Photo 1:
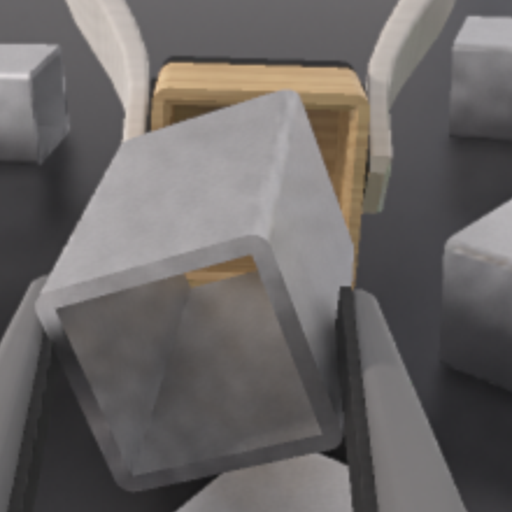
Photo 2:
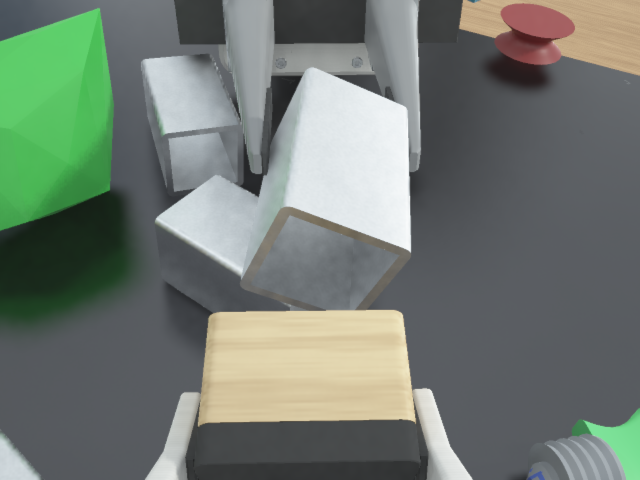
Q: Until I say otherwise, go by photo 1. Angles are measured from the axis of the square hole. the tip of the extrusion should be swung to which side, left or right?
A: left

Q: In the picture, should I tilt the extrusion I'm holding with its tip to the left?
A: Yes

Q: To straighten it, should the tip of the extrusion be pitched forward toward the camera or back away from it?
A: The tip should be pitched back away from the camera.

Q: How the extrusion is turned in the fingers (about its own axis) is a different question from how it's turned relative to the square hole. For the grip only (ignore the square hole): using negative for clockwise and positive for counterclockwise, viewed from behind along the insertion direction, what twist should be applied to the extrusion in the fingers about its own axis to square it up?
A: -23°

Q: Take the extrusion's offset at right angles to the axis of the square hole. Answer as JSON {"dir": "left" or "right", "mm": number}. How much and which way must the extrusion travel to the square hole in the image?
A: {"dir": "right", "mm": 3.2}

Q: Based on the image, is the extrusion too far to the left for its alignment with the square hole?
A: Yes

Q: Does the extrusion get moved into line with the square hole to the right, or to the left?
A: right

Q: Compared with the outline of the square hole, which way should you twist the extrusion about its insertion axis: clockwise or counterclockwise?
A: Twist it clockwise.

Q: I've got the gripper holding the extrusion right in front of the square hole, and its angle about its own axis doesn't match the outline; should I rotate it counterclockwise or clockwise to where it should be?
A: Rotate it 22° clockwise.

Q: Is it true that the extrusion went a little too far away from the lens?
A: No

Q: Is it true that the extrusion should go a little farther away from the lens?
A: Yes
